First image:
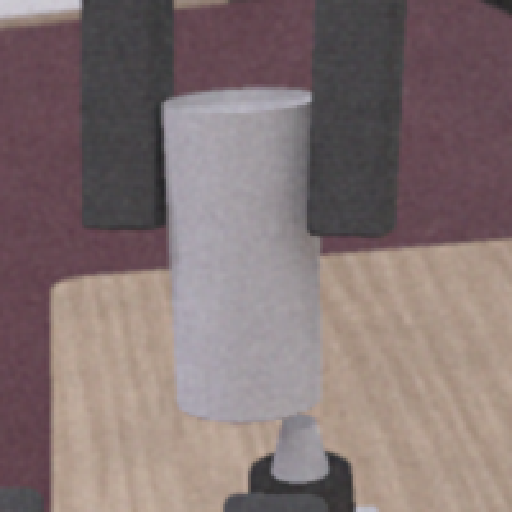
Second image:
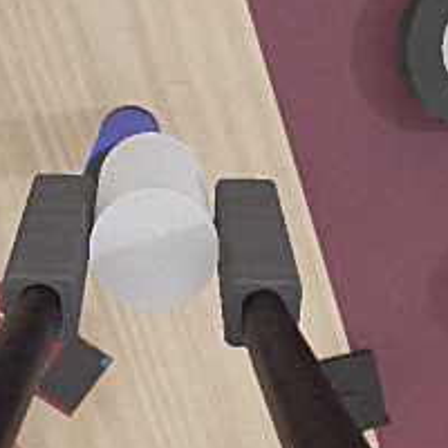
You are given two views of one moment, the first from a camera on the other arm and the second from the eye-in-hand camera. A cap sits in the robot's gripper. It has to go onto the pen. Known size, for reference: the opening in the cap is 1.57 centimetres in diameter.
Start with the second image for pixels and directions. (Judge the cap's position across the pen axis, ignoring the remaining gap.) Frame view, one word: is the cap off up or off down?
up
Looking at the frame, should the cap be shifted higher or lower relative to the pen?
Lower
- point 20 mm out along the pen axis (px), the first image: (294, 273)
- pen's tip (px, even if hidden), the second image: (120, 201)
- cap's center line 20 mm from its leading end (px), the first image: (244, 244)
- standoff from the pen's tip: 4.4 mm
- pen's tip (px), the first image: (298, 421)
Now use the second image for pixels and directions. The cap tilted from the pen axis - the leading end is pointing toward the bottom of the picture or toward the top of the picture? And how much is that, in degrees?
5° up
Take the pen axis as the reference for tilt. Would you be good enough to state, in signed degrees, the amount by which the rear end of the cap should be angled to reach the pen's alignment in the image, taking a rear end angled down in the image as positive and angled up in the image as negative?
-5°
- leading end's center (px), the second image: (151, 183)
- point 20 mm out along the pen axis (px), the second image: (117, 224)
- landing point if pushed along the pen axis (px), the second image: (151, 179)
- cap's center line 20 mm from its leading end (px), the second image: (152, 216)
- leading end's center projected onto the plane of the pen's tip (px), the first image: (250, 432)
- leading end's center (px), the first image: (249, 400)
